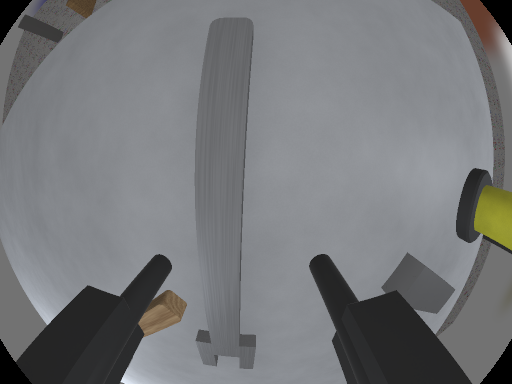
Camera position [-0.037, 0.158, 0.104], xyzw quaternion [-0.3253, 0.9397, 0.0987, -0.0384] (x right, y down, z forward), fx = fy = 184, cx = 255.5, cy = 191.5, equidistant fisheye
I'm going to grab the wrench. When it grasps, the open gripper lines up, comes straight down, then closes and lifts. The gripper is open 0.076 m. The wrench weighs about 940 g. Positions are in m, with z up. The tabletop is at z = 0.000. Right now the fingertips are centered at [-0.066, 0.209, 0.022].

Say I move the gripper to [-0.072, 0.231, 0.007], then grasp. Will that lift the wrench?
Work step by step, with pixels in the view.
Open fingertips: [175, 275] and [285, 277]
Their height above the table: 0.007 m
Way in: clear.
The fingers overlap it by 0.007 m from their tips.
Width at the pads: 0.024 m
Once gripped, the pads press on it about 5° from head-on.
Weight: about 940 g
Center of mass: [221, 278], 0.001 m horizontally from the middle of where it's gripped
The pads can hold that.
Answer: Yes.

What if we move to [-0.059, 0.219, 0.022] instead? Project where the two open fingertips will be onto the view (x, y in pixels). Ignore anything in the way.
[156, 265] and [286, 269]

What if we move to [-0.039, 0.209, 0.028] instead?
[130, 238] and [271, 243]

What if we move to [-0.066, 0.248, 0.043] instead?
[138, 315] and [264, 330]

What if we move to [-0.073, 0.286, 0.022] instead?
[145, 319] and [236, 333]
